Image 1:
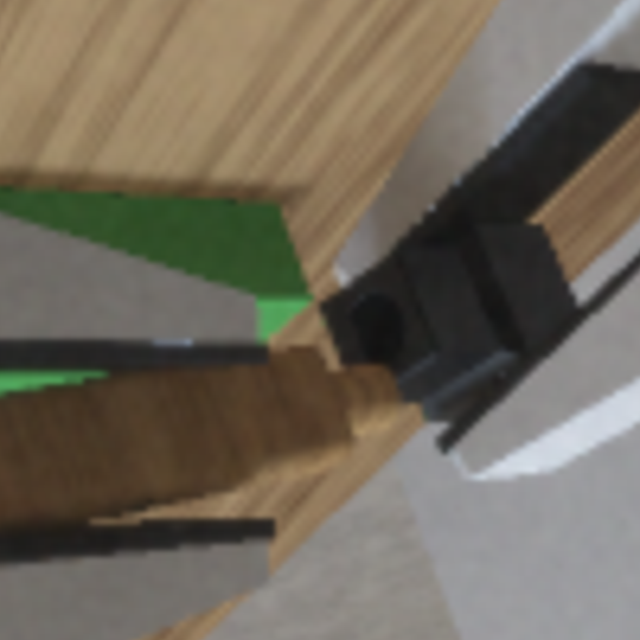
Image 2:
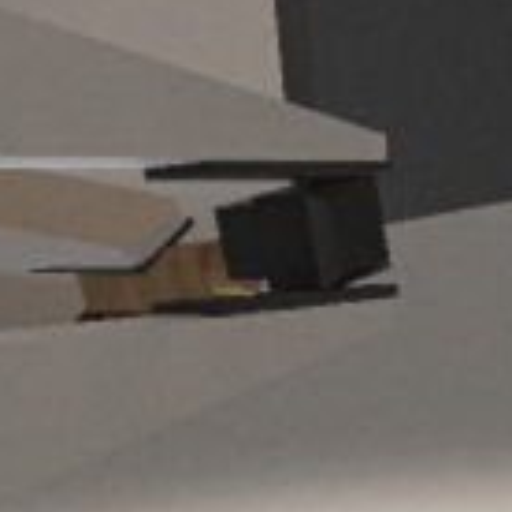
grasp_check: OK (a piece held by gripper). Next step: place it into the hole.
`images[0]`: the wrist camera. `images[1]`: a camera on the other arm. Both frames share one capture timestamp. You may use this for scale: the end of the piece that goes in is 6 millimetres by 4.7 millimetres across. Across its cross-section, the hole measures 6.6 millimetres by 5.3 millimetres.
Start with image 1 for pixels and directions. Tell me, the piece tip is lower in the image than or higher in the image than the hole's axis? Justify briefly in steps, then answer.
Tip at (375, 397), hole at (375, 329)
Gap along the axis ≈ 2.2 mm
Pushed straight in, it lands at (390, 395)
Its miss has a component of 67.0 px down in the image
Scale that way ≈ 11.16 px/mm
Offset = 67.0 / 11.16 = 6.0 mm
Final answer: lower
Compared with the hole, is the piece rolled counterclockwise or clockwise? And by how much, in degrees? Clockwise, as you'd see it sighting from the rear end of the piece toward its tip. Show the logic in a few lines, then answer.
Across its tip, its midline runs from (363, 366) to (387, 428)
Matched to the hole, that would run from (361, 367) to (388, 427)
So it's rolled about 4° clockwise
Final answer: clockwise, 4°
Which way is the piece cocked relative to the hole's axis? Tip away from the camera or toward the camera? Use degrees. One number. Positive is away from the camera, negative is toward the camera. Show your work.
If it were straight, the piece would be seen about 39° from end-on
It's seen about 42° from end-on
Its rear end leans 42 - 39 = 3° away from the camera, so its tip points toward the camera
Final answer: -3
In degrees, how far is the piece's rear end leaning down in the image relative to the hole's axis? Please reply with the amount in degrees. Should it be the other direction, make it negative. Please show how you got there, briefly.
Tip at (375, 397)
30 mm back along its center line: (128, 443)
If it were straight, that would be at (135, 418)
The difference has a component of 24.9 px down in the image
At about 12.6 px/mm, that's 24.9 / 12.6 = 2.0 mm
Its rear end leans asin(2.0 / 30) = 4° that way, so its tip points up in the image
Final answer: 4
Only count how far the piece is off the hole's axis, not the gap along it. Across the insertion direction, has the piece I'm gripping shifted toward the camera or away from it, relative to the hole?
It has shifted toward the camera.
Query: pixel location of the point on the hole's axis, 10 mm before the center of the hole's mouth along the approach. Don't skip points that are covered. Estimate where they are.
(301, 333)
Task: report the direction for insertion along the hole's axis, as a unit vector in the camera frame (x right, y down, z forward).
[0.71, -0.11, 0.70]
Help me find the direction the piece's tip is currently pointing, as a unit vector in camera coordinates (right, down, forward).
[0.72, -0.18, 0.67]
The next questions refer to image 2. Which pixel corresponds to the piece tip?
(250, 273)
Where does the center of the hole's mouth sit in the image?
(246, 235)
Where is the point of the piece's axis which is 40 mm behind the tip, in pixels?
(118, 280)
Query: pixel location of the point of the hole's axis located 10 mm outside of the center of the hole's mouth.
(204, 237)
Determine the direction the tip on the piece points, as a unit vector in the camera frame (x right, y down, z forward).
[0.64, -0.01, -0.77]
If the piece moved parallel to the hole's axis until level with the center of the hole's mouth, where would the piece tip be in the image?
(259, 273)
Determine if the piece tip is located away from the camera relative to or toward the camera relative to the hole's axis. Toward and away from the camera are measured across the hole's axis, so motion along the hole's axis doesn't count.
away
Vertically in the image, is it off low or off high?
Low
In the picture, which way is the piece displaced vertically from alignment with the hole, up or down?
Down
